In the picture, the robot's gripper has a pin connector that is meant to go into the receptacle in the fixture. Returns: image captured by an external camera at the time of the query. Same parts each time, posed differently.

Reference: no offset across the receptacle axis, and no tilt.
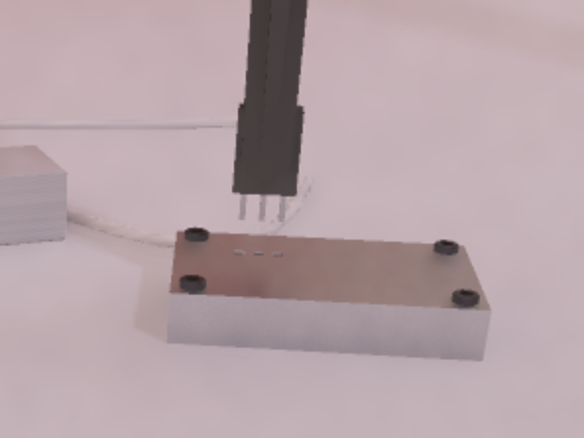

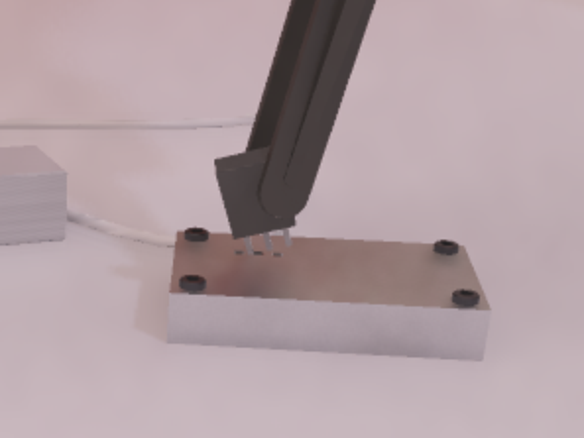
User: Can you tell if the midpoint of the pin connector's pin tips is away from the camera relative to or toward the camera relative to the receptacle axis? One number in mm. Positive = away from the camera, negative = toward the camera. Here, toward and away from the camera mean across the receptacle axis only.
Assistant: -1.6
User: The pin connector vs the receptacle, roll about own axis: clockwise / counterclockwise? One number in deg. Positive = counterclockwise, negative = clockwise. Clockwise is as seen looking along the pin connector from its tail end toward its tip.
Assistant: 1
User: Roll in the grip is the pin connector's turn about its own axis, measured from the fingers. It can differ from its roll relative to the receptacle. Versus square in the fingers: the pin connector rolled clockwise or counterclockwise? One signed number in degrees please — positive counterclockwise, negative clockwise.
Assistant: -24
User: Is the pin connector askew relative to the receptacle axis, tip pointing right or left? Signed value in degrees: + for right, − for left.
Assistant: 15
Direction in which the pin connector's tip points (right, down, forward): [0.29, 0.63, 0.72]

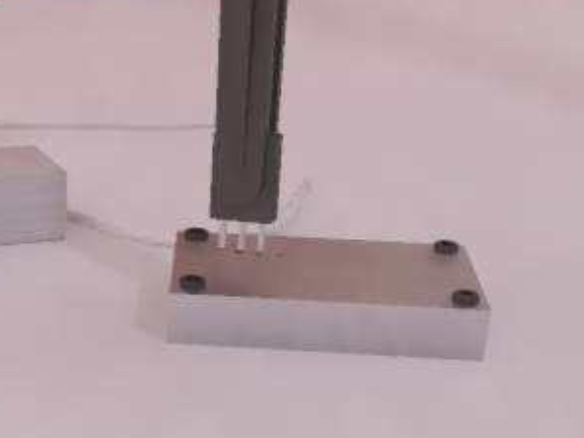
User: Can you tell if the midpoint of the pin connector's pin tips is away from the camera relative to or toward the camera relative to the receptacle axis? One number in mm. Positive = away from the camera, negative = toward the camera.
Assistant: -8.2
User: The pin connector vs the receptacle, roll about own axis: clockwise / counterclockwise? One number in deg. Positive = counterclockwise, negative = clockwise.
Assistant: -16
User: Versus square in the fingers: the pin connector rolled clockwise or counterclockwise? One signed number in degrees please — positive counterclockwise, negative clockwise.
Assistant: 0
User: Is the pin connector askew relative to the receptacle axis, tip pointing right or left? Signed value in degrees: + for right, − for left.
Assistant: 1
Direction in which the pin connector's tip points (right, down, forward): [-0.01, 0.92, 0.39]

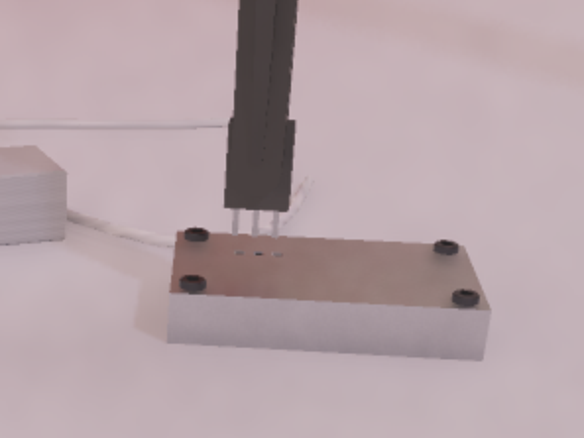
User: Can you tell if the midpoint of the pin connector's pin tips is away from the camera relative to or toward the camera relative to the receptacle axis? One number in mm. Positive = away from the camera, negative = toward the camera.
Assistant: -8.5
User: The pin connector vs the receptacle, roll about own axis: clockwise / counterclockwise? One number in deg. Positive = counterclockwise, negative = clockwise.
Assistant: -5
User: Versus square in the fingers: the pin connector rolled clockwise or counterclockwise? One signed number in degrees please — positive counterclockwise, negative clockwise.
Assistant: 0
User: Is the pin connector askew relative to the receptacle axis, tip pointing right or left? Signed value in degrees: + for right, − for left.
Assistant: 1
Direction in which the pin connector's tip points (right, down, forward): [0.00, 0.88, 0.48]

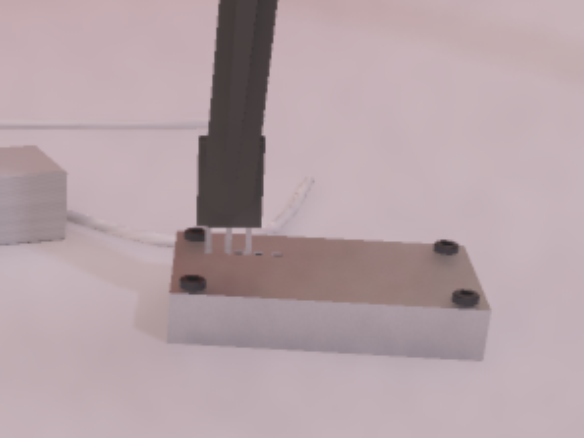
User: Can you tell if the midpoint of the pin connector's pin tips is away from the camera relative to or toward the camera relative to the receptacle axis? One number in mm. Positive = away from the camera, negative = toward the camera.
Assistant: -12.5
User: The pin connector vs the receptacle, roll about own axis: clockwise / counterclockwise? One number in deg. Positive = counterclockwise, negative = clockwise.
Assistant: 0
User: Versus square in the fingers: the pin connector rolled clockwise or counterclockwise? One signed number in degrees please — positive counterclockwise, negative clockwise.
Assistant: 3
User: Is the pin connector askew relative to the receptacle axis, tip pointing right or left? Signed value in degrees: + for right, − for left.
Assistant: 2
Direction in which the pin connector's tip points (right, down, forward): [0.02, 0.88, 0.48]

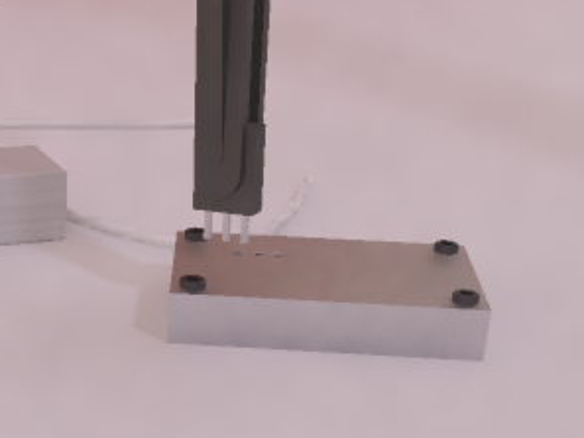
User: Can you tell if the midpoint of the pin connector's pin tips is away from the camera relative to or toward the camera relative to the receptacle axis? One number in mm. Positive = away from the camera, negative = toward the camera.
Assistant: -12.9
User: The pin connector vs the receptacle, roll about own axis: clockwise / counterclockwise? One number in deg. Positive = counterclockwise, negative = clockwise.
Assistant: -25
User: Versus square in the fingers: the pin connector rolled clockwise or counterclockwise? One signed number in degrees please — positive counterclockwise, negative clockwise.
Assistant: 0
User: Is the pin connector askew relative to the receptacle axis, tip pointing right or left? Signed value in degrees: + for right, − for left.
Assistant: 2
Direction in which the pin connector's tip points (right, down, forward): [0.01, 0.91, 0.41]

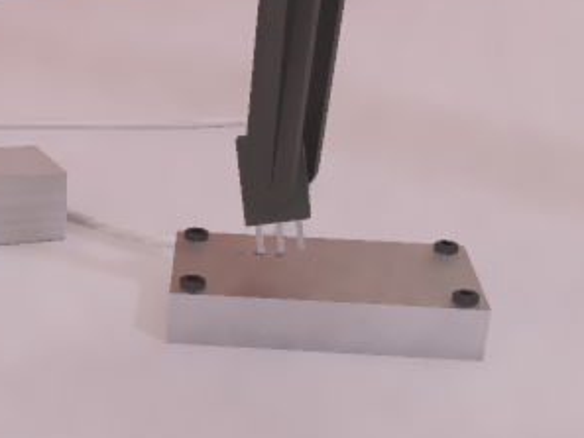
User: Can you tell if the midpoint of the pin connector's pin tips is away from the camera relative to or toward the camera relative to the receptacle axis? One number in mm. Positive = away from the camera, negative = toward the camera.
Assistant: -13.0
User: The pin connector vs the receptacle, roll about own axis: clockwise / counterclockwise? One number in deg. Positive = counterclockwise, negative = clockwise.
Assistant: -4
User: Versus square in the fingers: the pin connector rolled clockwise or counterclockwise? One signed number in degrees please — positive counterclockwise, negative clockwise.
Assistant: 24
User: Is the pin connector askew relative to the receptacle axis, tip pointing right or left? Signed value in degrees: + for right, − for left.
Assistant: 11
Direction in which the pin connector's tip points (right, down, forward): [0.16, 0.93, 0.34]

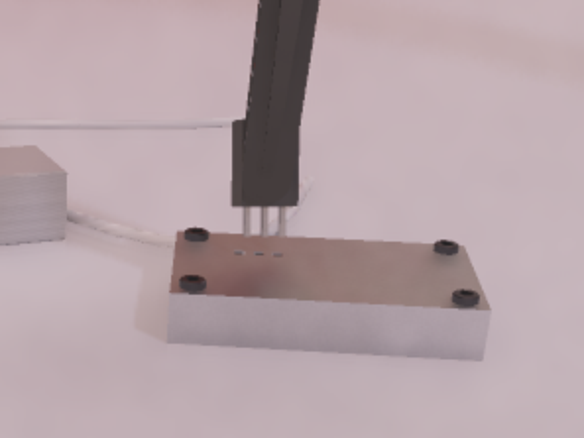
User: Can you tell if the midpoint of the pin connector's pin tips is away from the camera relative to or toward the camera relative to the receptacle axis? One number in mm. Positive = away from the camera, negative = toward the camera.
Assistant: -1.8
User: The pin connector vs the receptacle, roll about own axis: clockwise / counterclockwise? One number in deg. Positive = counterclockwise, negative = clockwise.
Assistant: 25
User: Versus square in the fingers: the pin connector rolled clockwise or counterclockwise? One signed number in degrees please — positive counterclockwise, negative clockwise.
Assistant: 26
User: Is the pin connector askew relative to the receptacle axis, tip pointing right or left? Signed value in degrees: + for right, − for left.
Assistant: 4
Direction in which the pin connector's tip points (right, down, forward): [0.01, 0.98, 0.19]
